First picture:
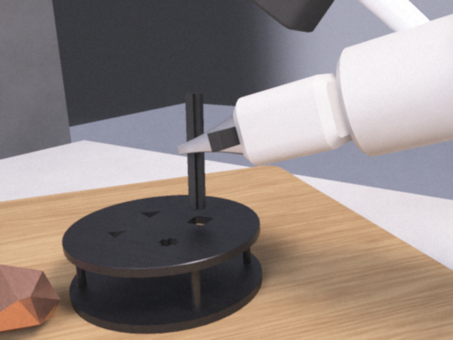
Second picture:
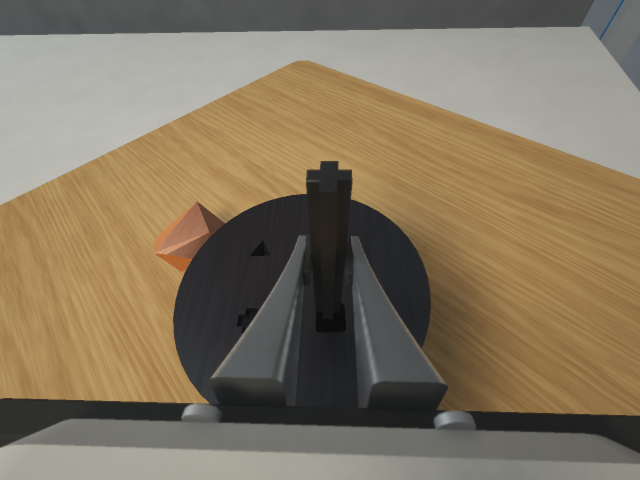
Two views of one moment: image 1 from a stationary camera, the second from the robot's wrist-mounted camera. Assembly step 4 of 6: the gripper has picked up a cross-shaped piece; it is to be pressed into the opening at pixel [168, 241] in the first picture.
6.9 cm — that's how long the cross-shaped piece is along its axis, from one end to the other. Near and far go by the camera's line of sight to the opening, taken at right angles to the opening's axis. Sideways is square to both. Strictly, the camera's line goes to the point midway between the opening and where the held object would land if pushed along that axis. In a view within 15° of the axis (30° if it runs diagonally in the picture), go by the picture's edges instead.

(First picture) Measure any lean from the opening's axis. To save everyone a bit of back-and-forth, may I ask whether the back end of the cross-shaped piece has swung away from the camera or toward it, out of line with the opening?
Away
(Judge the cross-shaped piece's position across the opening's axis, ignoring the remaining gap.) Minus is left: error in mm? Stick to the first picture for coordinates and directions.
17.9 mm
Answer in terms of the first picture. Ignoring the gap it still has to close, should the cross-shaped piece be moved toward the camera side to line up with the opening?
Yes
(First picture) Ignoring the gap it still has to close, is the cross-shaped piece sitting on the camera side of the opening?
No
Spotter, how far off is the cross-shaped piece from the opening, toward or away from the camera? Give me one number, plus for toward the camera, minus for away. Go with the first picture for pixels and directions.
-29.1 mm
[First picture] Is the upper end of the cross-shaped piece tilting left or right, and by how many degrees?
Right, 3 degrees
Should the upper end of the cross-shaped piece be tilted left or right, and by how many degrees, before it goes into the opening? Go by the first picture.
Left, 3 degrees
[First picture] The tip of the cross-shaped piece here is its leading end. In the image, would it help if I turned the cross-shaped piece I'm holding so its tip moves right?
Yes
